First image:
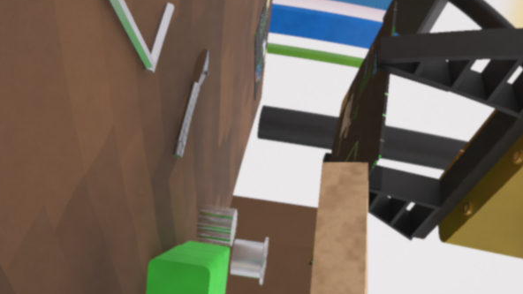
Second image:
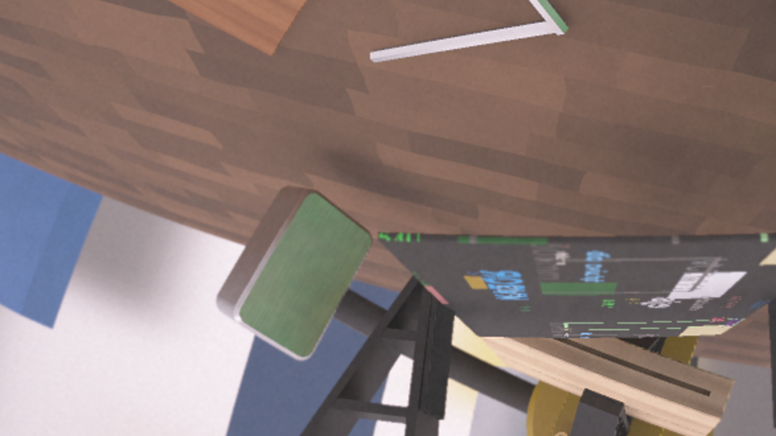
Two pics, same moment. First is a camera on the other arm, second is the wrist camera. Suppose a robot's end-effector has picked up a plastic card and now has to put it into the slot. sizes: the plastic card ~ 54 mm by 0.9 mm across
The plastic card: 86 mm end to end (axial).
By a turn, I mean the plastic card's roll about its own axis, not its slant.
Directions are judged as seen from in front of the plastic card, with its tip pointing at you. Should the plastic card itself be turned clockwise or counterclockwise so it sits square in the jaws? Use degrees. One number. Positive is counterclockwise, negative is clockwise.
2
